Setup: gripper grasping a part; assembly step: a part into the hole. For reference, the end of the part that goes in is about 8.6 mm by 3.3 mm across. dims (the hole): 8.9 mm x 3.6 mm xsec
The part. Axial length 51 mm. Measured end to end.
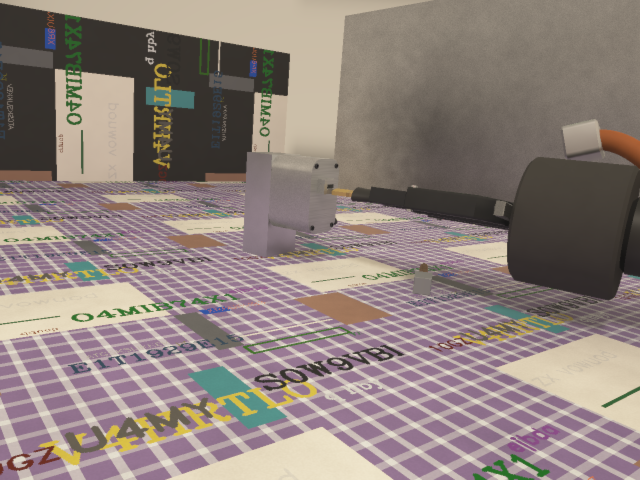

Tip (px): [333, 191]
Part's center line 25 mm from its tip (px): [362, 195]
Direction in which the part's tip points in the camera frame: [-0.90, -0.15, 0.40]
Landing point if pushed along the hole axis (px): [331, 191]
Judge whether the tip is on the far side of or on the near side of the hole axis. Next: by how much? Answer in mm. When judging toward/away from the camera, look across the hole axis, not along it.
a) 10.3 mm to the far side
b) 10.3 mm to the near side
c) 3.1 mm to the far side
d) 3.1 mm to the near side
c
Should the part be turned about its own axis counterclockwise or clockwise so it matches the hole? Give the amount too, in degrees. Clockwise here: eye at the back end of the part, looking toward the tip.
Unclear from this view: probably between 23 deg clockwise and 17 deg counterclockwise. I'd look again from closer, or from another side.
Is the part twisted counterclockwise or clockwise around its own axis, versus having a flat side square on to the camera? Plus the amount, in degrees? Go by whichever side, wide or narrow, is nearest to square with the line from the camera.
Can't tell exactly from this view: probably between 12 deg clockwise and 28 deg counterclockwise. I'd look again from closer, or from another side.
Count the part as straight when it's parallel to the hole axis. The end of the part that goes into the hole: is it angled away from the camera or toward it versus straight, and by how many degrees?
Toward the camera, 10°
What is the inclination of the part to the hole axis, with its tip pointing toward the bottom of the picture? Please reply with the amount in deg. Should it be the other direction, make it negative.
1
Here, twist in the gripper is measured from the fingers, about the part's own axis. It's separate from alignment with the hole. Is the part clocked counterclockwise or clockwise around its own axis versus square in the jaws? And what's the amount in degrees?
Can't tell exactly from this view: probably between 5 deg clockwise and 35 deg counterclockwise. A closer look or another angle would help.
